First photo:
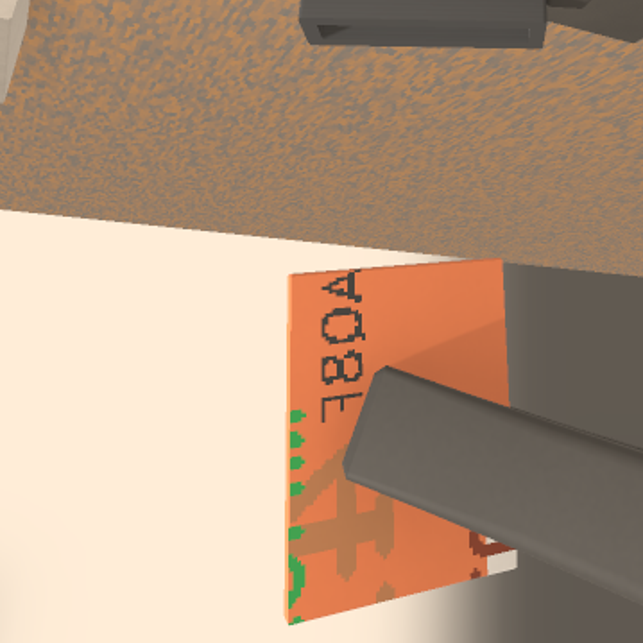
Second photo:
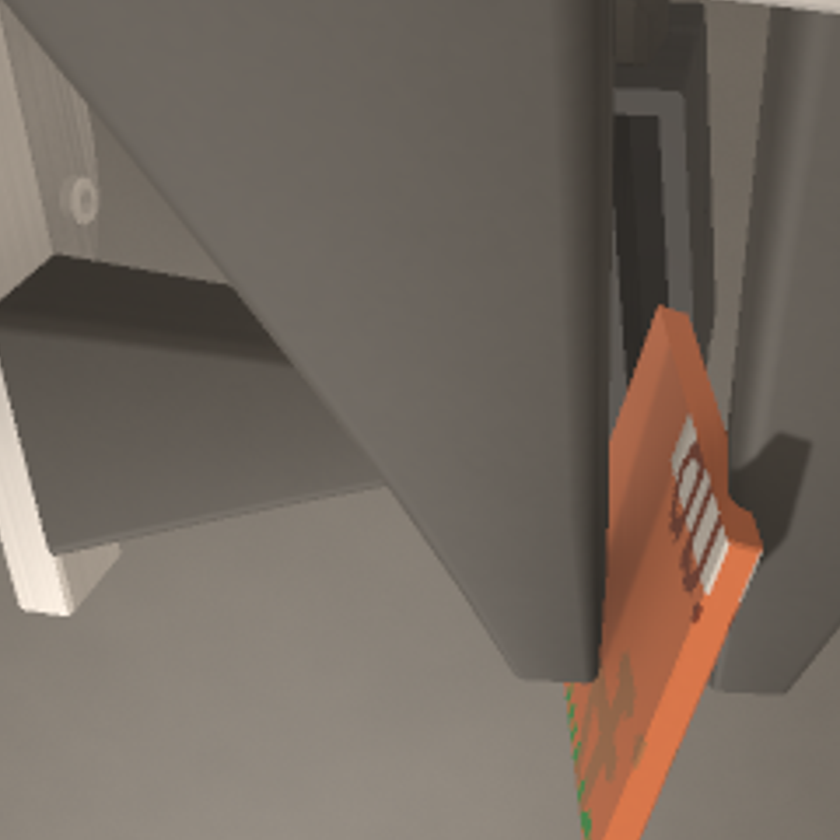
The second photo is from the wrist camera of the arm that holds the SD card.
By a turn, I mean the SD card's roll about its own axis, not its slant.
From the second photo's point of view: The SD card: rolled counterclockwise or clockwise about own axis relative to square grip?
Clockwise

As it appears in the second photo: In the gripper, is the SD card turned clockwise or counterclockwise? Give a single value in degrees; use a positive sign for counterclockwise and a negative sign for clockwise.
-15.9
